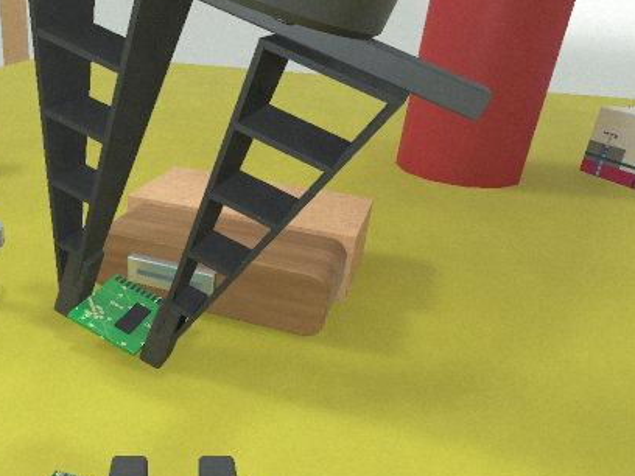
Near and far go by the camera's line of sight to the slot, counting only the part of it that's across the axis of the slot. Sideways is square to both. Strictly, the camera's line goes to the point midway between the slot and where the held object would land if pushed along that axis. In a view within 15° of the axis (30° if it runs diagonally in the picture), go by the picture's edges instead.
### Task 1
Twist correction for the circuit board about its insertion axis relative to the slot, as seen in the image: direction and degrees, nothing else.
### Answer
counterclockwise 17°
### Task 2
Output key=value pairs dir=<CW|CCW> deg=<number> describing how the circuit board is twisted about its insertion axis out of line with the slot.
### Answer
dir=CW deg=17
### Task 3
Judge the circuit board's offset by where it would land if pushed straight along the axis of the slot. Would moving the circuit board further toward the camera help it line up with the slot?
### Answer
Yes
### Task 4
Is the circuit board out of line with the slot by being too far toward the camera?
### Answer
No
